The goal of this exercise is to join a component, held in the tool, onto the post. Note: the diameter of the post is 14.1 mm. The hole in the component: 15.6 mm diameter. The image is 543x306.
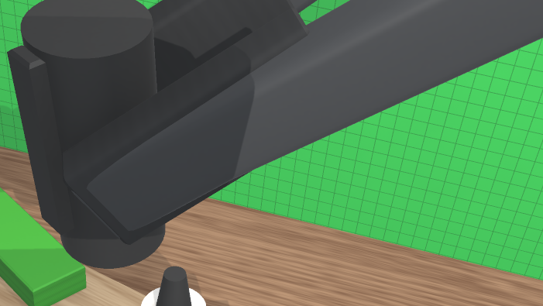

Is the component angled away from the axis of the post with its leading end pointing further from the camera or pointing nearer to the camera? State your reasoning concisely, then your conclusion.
Leading end at (113, 231)
30 mm back along its center line: (96, 91)
If it were straight, that would be at (109, 81)
The difference has a component of 9.4 px nearer to the camera
At about 3.35 px/mm, that's 9.4 / 3.35 = 2.8 mm
Its tail end leans asin(2.8 / 30) = 5° that way, so its leading end points further from the camera
=> further

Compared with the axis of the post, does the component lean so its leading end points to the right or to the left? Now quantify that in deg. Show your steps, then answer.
Leading end at (113, 231)
30 mm back along its center line: (96, 91)
If it were straight, that would be at (109, 81)
The difference has a component of 12.8 px to the left
At about 6.8 px/mm, that's 12.8 / 6.8 = 1.9 mm
Its tail end leans asin(1.9 / 30) = 4° that way, so its leading end points to the right
=> 4 degrees right

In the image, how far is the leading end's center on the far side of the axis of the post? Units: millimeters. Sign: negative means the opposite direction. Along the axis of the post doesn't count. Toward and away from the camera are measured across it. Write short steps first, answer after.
Leading end at (113, 231), post at (175, 273)
Gap along the axis ≈ 11.6 mm
Pushed straight on, it lands at (115, 279)
Its miss has a component of 5.3 px nearer to the camera
Scale that way ≈ 3.69 px/mm
Offset = 5.3 / 3.69 = 1.4 mm
=> -1.4

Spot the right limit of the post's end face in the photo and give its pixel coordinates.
(186, 273)

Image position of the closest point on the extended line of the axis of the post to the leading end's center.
(176, 226)
